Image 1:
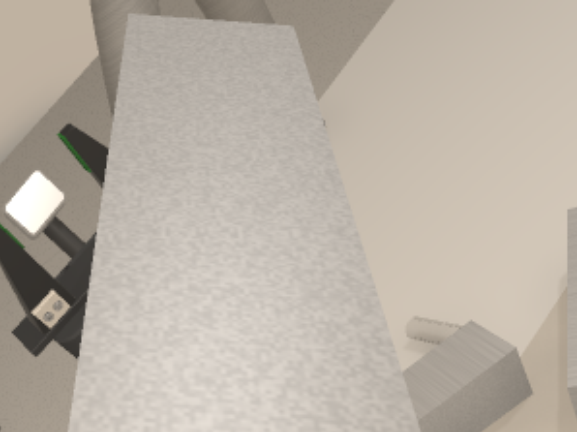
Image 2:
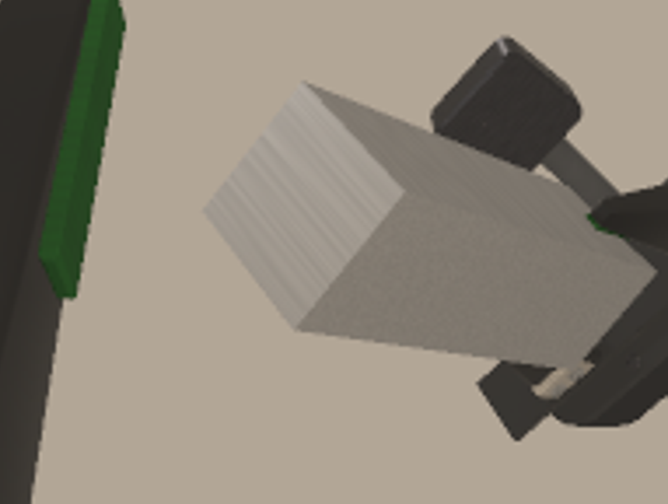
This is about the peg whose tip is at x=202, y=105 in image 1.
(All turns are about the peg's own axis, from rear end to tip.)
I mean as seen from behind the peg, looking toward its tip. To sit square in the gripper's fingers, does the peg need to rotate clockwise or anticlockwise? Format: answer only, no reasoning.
Anticlockwise
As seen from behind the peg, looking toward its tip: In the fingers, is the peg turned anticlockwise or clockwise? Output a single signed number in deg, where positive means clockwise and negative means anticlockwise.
+8.0
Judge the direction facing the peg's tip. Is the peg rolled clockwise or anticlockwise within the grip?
Anticlockwise
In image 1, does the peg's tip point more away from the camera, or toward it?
Away
